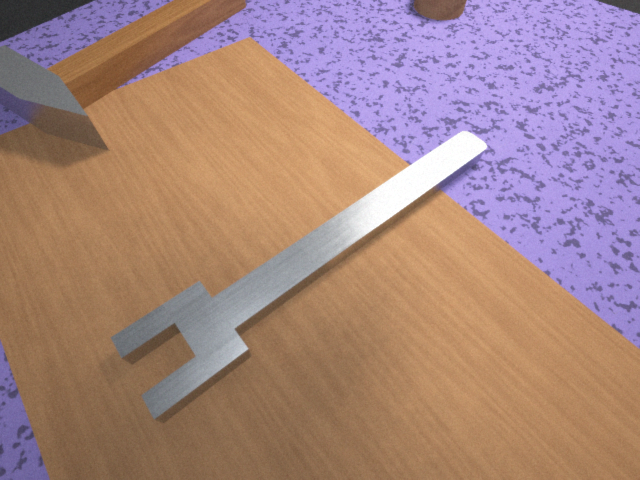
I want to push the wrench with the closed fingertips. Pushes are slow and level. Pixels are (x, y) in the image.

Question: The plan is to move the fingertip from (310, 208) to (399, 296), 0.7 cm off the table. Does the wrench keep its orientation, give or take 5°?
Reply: No
